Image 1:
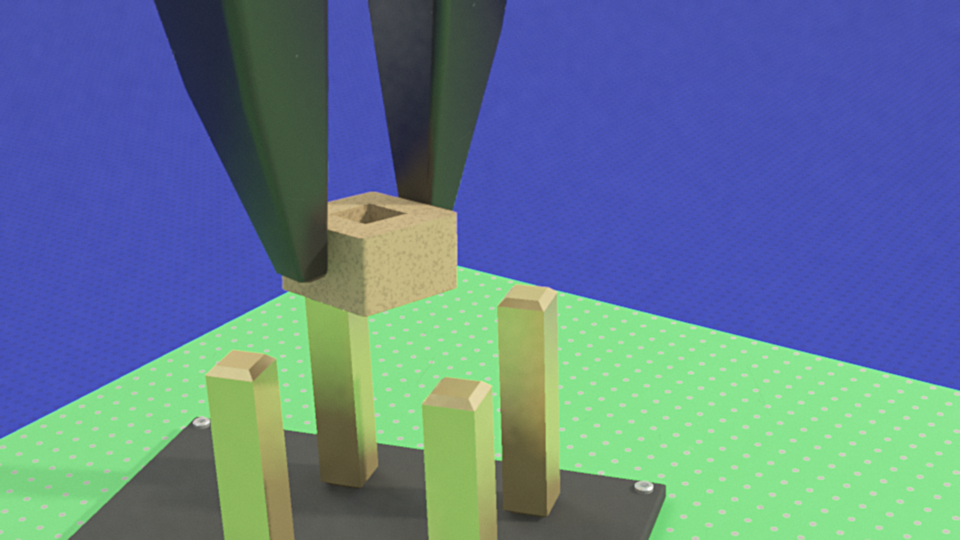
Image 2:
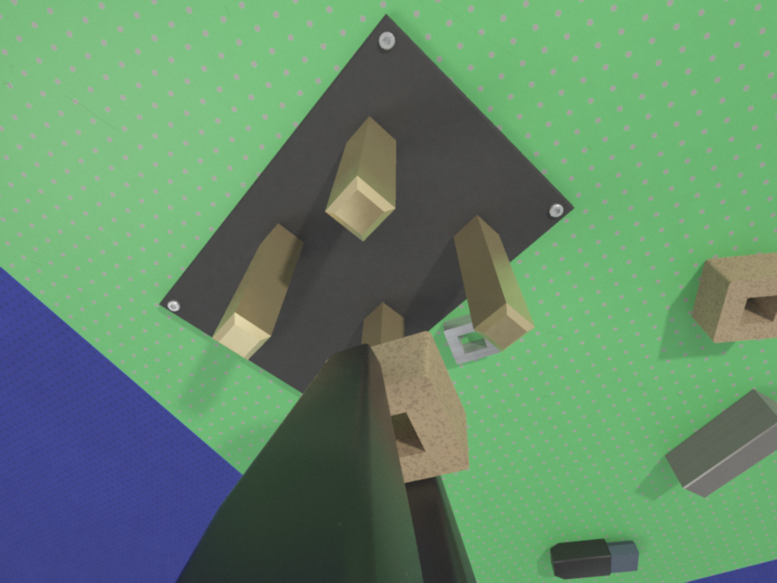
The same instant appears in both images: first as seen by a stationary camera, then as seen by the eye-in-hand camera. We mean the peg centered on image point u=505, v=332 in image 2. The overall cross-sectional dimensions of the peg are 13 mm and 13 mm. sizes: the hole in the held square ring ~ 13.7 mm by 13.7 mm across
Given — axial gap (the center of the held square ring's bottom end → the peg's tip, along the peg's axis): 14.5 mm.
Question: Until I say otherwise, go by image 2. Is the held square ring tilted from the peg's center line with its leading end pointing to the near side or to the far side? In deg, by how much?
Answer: Far side, 5 deg
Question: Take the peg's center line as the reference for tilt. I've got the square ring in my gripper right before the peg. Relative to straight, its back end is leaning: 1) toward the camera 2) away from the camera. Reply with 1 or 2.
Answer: 1
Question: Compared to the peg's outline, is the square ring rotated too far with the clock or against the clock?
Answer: with
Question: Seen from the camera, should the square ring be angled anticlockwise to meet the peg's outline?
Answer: Yes
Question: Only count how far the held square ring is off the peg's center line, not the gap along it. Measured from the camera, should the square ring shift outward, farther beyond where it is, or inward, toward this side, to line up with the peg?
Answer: Inward
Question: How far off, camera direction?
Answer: 3.5 mm too far from the camera.
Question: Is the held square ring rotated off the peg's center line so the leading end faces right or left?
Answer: Right
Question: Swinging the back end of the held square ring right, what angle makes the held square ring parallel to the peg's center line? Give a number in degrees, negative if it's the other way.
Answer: +4
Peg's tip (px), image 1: (456, 387)
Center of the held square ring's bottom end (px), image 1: (370, 288)
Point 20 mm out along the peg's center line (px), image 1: (453, 309)
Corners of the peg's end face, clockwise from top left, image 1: (445, 376), (481, 381), (468, 398), (432, 393)
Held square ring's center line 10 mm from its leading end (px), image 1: (369, 249)
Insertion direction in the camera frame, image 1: [0.03, 0.92, 0.39]
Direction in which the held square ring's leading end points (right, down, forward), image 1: [0.00, 0.95, 0.30]
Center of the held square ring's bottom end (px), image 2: (396, 388)
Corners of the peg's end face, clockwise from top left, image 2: (483, 333), (507, 314), (527, 331), (503, 349)
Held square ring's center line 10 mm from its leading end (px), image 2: (393, 413)
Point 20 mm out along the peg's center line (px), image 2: (519, 378)
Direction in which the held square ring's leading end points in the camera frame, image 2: [0.10, -0.48, 0.87]
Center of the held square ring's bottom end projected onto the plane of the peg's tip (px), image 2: (396, 355)
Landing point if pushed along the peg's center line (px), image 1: (373, 341)
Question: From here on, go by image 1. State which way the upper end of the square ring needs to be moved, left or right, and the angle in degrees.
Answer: Left, 2 degrees
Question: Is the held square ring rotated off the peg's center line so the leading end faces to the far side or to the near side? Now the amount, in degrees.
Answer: Near side, 6 deg
